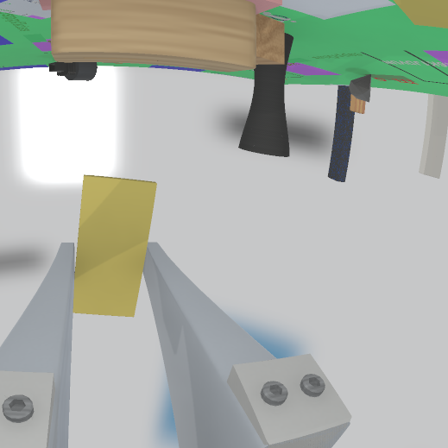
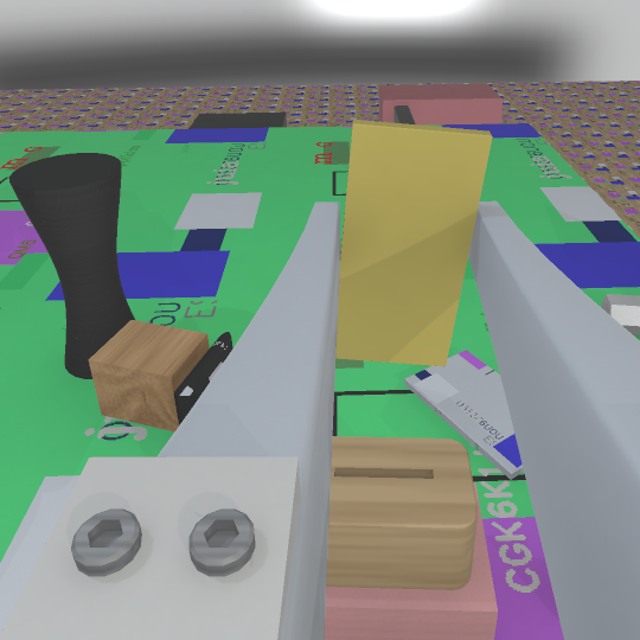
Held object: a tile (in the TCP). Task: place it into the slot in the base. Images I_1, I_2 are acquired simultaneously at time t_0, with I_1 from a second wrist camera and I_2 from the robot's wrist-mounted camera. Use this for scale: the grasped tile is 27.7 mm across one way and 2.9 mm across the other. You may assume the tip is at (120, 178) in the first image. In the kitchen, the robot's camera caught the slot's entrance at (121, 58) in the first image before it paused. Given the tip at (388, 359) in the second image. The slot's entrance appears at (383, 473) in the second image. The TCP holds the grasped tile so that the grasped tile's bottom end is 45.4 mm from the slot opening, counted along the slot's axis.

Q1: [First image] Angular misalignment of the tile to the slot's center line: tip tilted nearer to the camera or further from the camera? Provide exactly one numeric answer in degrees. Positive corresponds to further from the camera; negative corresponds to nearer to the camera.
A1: 3

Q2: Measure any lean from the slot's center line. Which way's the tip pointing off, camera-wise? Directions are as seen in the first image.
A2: Away from the camera.

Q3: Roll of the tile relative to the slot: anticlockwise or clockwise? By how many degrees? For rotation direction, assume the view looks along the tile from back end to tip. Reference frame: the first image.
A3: Anticlockwise, 2°

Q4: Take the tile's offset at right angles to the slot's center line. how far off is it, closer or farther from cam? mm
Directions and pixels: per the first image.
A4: closer, 6.6 mm

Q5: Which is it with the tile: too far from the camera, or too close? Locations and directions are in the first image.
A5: Too close to the camera, 6.6 mm.

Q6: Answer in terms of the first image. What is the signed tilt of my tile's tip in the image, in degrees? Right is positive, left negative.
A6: 5°

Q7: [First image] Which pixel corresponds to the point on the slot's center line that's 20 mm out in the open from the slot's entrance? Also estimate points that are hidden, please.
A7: (120, 110)

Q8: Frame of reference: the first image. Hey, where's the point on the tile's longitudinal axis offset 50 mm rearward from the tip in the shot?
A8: (105, 295)

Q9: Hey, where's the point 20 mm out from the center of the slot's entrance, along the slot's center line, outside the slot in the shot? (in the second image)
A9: (384, 419)

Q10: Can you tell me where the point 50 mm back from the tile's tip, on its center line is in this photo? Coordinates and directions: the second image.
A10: (415, 171)

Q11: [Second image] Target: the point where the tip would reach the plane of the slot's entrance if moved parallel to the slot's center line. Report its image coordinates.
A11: (386, 492)

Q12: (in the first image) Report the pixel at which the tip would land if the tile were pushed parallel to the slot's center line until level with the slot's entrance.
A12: (122, 56)
